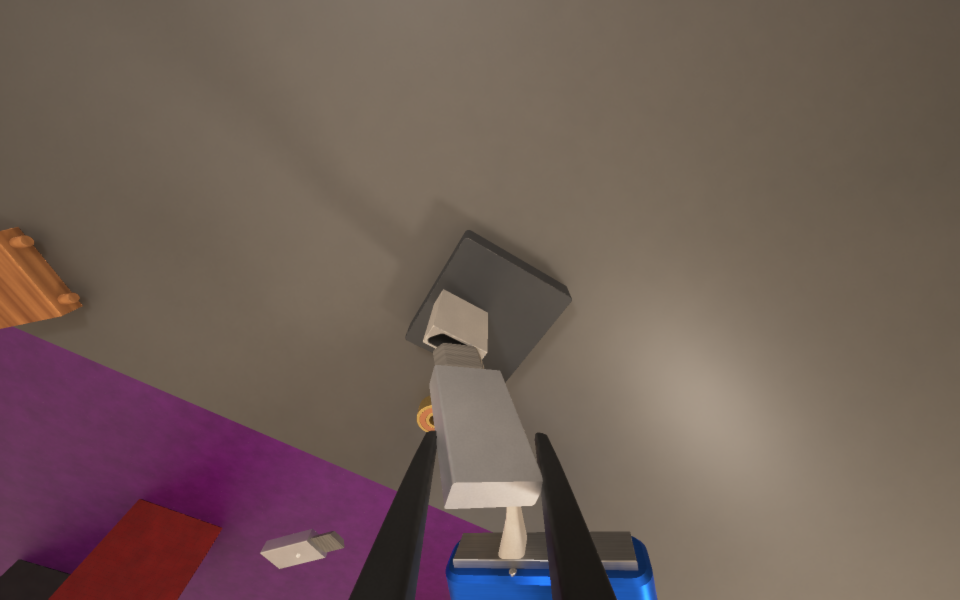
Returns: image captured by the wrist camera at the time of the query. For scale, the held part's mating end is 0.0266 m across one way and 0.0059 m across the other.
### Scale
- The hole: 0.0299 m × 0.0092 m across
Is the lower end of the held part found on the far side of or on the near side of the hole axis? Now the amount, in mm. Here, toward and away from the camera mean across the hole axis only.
1.6 mm to the near side
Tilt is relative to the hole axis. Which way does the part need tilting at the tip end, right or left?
Right
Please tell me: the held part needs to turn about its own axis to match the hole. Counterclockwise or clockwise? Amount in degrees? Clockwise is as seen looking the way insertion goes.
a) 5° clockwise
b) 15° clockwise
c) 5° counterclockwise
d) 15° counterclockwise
b
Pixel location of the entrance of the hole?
[455, 347]
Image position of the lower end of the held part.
[457, 348]
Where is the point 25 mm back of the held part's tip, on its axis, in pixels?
[465, 379]
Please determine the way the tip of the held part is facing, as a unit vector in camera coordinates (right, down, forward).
[-0.22, -0.44, 0.87]
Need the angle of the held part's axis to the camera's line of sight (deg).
37
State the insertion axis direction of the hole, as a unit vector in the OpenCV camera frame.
[0.02, -0.45, 0.89]
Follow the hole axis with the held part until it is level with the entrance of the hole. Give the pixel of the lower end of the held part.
[458, 345]
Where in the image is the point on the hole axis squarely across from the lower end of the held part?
[454, 350]
